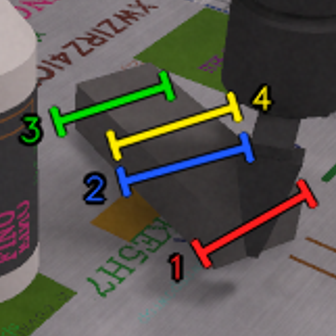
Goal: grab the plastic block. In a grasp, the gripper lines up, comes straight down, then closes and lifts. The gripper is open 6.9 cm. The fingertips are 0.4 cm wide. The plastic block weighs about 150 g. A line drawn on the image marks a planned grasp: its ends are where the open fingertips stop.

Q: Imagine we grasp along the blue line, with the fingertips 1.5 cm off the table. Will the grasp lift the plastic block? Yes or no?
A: Yes
